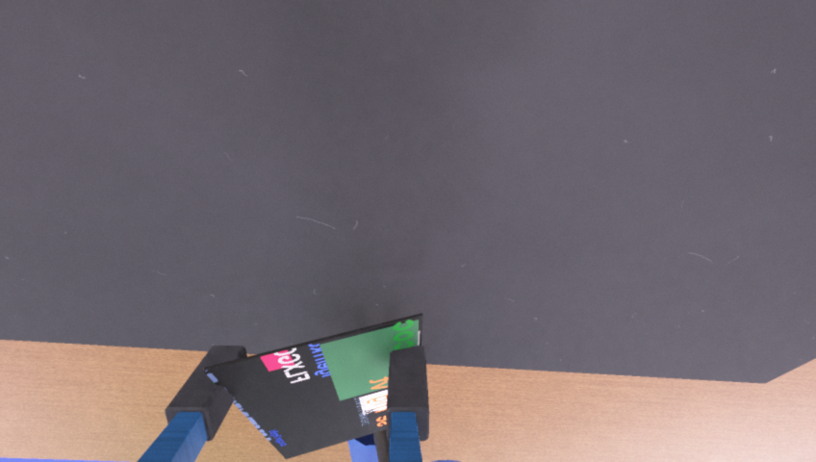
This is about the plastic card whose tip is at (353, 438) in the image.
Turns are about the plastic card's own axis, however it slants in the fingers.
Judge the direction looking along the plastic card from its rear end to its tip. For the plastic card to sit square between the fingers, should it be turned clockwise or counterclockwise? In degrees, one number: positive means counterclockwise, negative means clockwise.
-16
